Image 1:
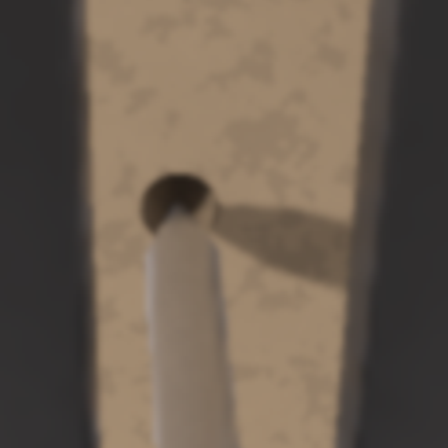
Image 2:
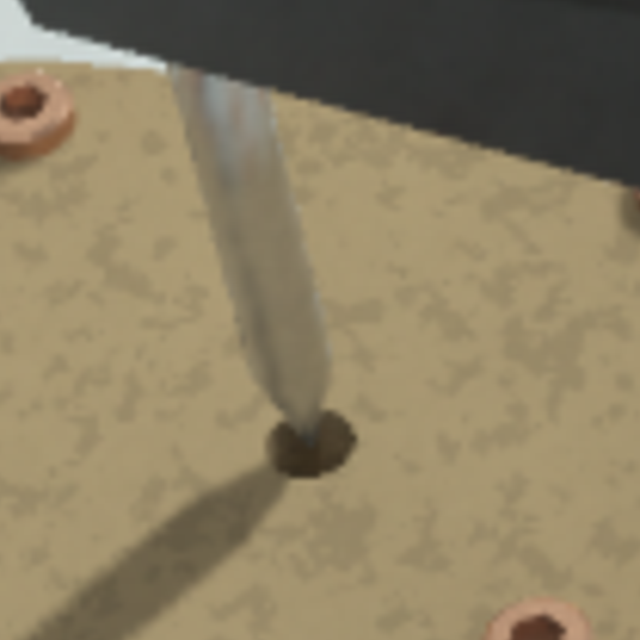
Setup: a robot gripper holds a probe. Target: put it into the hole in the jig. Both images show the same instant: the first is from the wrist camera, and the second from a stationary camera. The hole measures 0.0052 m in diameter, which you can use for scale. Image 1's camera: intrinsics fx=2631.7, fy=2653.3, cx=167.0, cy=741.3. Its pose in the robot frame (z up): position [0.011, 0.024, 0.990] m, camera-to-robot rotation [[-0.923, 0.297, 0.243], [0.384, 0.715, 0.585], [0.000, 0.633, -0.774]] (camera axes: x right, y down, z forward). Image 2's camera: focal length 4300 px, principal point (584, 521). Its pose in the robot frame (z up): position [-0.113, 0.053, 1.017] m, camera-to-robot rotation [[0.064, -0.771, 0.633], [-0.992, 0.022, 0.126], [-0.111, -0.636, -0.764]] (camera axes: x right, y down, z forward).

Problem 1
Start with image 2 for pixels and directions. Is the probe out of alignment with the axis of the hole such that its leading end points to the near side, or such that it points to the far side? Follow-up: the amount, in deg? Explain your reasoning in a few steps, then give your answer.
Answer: Leading end at (311, 441)
20 mm back along its center line: (249, 201)
If it were straight, that would be at (250, 189)
The difference has a component of 10.9 px to the near side
At about 13.64 px/mm, that's 10.9 / 13.64 = 0.8 mm
Its back end leans asin(0.8 / 20) = 2° that way, so its leading end points to the far side
=> far side, 2°

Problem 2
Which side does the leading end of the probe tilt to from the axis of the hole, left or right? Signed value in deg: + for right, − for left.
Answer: 0
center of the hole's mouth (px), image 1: (179, 208)
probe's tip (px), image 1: (178, 209)
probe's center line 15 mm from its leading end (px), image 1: (188, 326)
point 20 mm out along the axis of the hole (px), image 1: (180, 375)
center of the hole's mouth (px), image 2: (309, 443)
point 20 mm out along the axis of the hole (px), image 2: (248, 192)
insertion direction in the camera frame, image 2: [0.11, 0.64, 0.76]
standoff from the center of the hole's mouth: 0.2 mm
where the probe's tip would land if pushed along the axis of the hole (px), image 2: (311, 442)
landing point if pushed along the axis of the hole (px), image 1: (178, 208)
